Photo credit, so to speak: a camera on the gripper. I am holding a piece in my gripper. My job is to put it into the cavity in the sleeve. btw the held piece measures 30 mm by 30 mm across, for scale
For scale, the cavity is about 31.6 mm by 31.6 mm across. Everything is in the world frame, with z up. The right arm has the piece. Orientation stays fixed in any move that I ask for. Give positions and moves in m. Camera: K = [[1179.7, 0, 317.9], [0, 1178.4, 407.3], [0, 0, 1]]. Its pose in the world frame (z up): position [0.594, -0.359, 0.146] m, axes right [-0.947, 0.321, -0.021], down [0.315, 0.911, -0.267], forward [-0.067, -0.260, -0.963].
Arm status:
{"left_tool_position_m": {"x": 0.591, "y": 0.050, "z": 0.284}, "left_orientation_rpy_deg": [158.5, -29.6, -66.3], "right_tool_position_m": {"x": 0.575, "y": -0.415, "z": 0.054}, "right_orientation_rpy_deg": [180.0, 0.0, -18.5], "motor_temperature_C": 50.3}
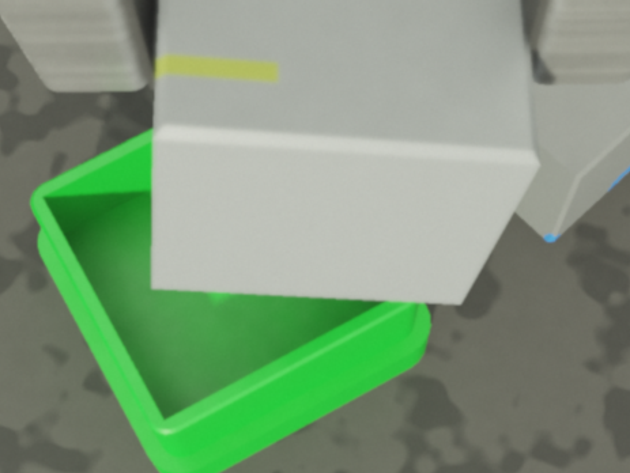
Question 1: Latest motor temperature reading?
50.3 C

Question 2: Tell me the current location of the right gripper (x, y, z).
{"x": 0.575, "y": -0.415, "z": 0.054}
